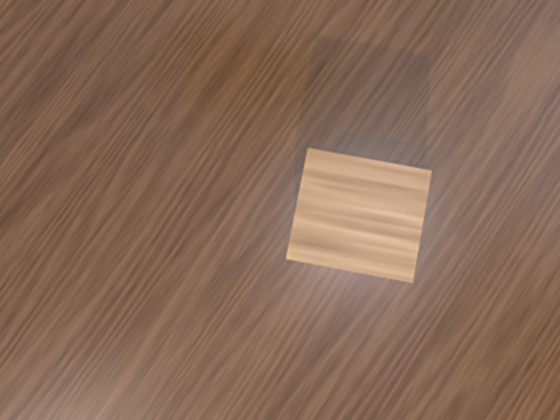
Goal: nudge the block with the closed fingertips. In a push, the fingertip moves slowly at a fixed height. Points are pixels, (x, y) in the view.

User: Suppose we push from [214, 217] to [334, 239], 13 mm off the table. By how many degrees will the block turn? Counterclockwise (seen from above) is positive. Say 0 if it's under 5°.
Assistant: 23
